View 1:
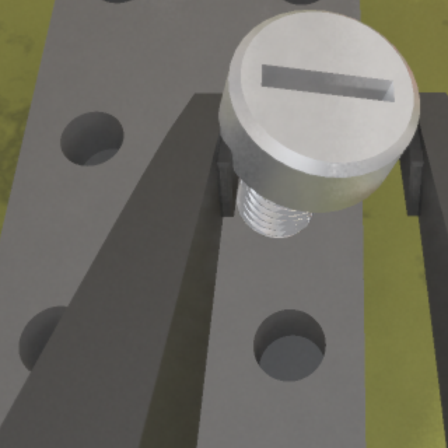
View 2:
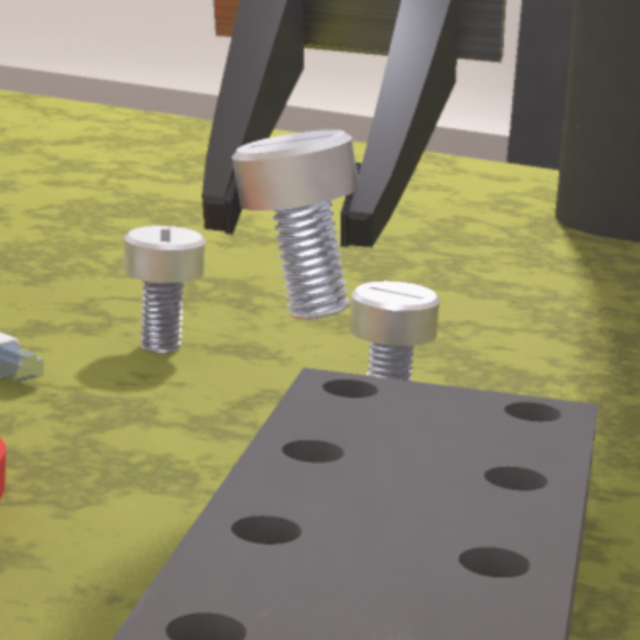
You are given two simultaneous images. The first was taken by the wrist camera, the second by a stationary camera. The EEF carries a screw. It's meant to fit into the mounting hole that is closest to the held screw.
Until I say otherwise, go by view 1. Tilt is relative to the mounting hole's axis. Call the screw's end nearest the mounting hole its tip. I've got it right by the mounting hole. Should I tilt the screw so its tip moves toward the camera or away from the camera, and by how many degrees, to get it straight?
Tip toward the camera, 2°
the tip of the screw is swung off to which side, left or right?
left
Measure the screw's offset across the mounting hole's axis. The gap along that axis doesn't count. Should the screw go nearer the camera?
Yes
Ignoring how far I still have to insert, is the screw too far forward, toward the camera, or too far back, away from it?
It's too far back.
